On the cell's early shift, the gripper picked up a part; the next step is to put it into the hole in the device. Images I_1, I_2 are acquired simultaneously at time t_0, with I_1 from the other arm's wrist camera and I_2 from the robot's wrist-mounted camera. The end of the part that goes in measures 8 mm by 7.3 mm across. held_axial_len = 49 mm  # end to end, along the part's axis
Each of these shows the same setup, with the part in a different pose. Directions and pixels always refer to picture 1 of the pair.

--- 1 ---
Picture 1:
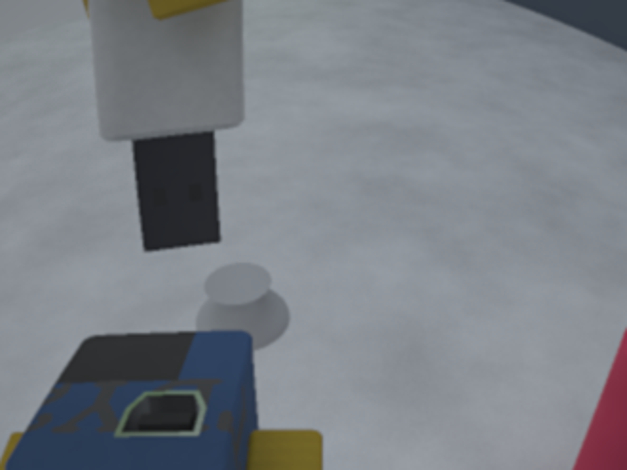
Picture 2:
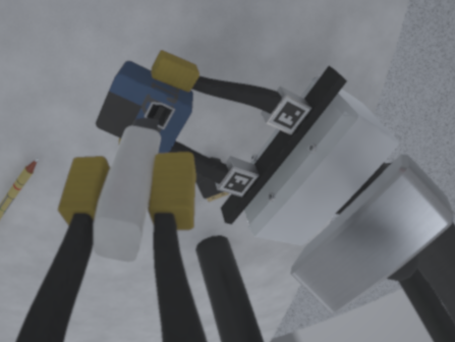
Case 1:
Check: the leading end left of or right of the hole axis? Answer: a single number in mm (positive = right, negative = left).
5

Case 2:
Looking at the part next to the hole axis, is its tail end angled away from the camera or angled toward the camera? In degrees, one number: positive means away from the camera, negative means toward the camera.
0

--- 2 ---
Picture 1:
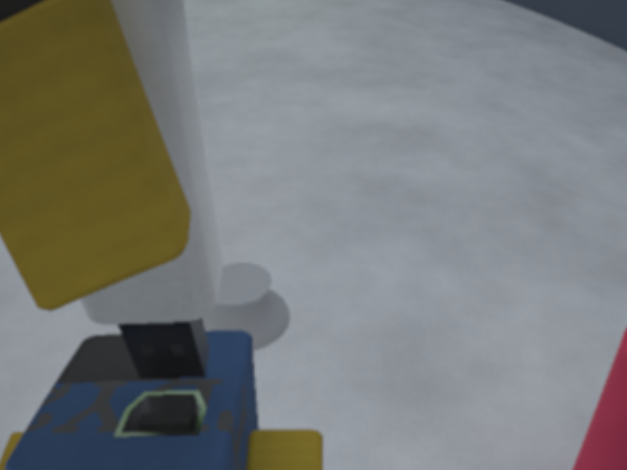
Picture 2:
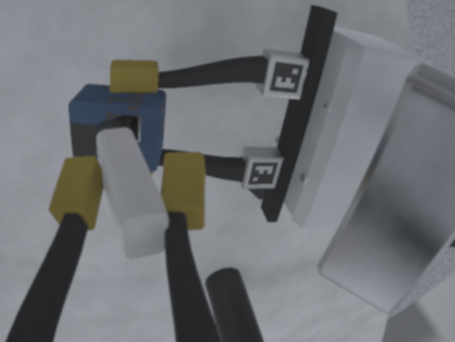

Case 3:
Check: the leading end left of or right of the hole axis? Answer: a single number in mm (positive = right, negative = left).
3

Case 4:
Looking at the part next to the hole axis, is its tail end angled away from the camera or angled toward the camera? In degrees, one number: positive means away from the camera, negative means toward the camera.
-23

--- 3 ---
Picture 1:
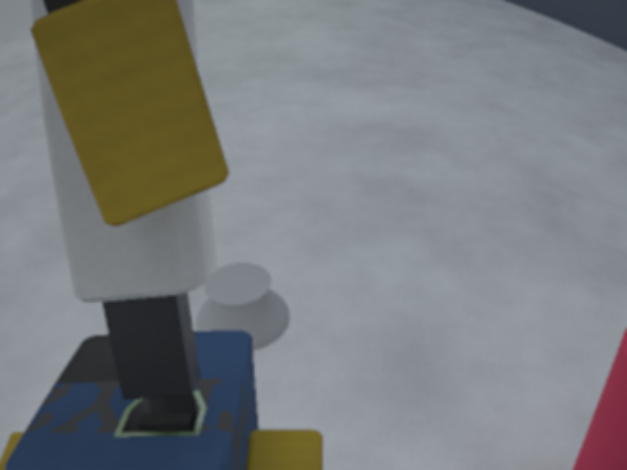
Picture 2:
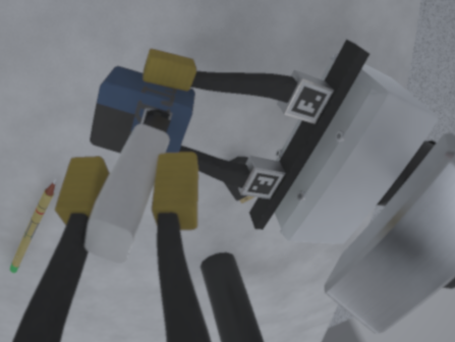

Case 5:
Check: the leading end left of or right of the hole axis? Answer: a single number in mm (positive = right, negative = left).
1

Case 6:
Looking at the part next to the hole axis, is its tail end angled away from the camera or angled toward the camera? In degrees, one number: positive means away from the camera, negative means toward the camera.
5

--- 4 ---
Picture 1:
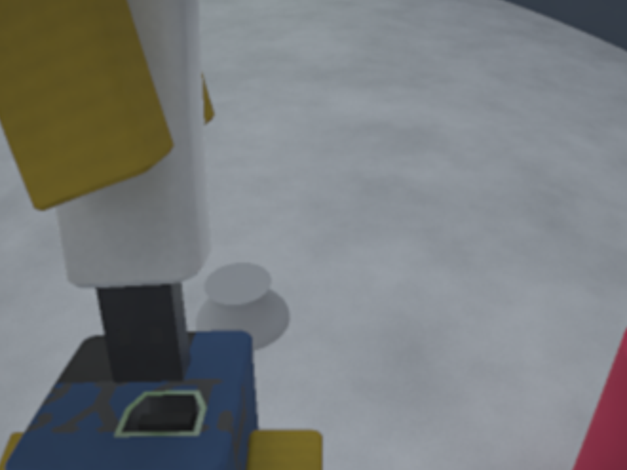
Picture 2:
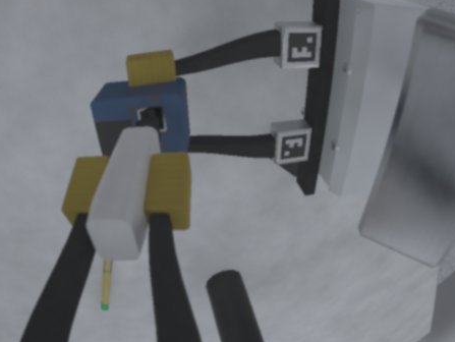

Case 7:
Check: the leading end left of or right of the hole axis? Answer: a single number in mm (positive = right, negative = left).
0

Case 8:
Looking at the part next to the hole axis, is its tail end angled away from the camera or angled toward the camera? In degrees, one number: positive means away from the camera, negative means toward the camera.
0

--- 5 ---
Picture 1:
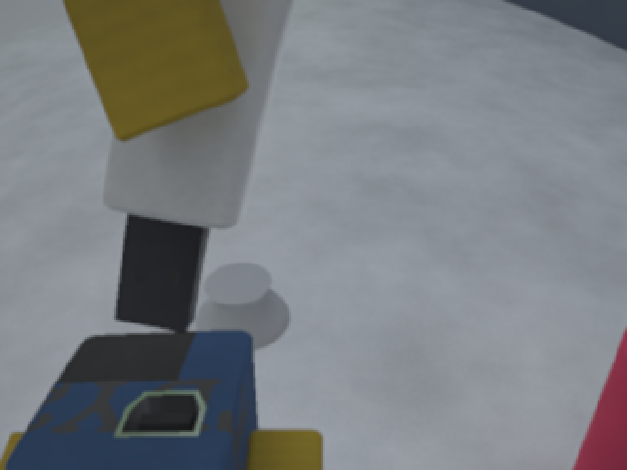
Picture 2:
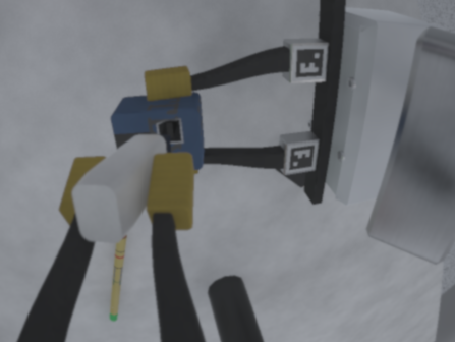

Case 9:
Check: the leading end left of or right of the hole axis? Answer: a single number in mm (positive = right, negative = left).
1

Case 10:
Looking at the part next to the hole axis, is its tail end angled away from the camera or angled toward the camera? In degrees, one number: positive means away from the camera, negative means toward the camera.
2
